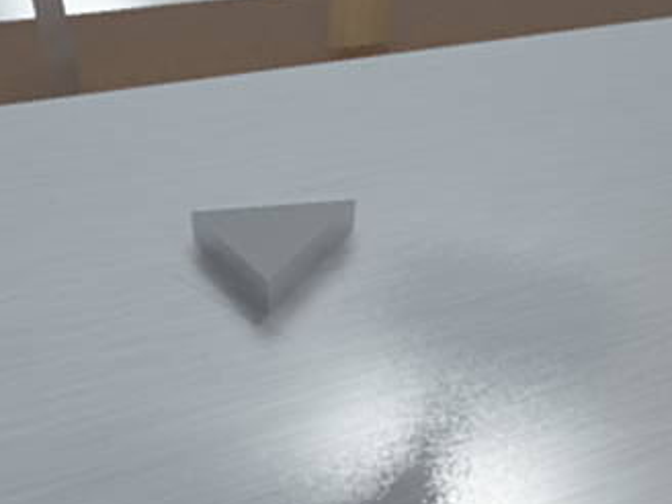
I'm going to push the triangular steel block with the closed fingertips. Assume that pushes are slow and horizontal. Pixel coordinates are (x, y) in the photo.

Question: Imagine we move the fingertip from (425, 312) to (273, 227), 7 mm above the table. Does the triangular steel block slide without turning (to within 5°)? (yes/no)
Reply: no
